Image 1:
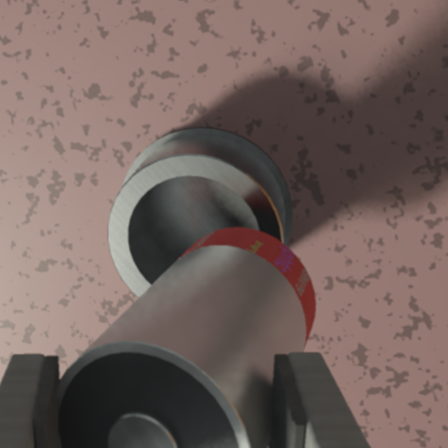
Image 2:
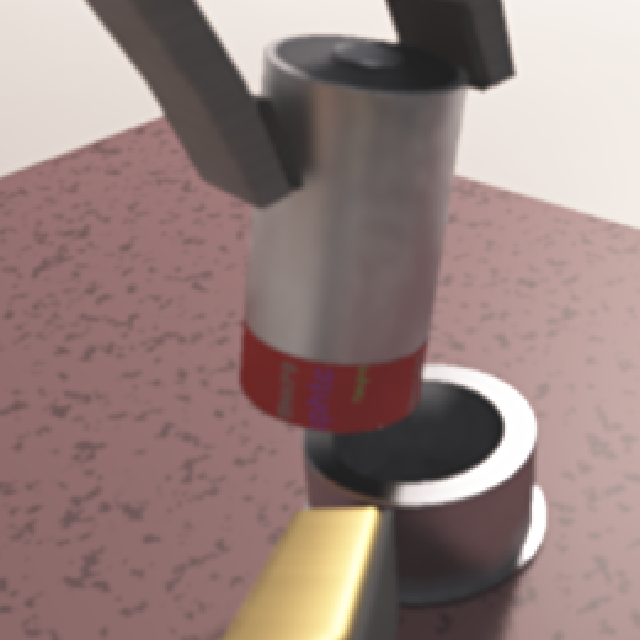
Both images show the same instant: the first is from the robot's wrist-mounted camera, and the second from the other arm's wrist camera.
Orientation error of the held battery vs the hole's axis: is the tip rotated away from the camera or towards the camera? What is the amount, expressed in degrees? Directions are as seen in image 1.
0.2° away

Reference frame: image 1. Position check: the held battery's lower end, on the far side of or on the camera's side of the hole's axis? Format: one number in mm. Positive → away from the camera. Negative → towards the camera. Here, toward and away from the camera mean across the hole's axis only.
4.6

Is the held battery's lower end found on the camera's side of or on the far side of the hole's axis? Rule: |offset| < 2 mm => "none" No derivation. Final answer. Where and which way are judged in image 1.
far side

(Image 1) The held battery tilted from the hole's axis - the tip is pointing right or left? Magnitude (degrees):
10.2° right

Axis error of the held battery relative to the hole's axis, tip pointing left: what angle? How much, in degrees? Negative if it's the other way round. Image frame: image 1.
-10.2

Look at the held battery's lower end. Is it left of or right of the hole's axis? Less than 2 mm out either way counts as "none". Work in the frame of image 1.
right

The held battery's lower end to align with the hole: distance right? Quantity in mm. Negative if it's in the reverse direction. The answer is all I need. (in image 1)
-15.2
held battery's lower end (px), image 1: (243, 295)
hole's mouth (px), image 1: (192, 240)
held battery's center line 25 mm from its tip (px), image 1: (212, 342)
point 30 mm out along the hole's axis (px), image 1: (172, 292)
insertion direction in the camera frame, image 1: [0.22, -0.18, 0.96]
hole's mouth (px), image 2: (419, 428)
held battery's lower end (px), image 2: (330, 384)
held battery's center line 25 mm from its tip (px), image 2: (345, 261)
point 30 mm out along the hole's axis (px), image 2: (413, 291)
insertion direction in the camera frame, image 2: [-0.02, 0.87, 0.50]
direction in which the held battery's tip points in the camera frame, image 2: [-0.18, 0.89, 0.43]
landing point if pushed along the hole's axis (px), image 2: (335, 435)
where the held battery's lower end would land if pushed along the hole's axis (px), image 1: (247, 275)
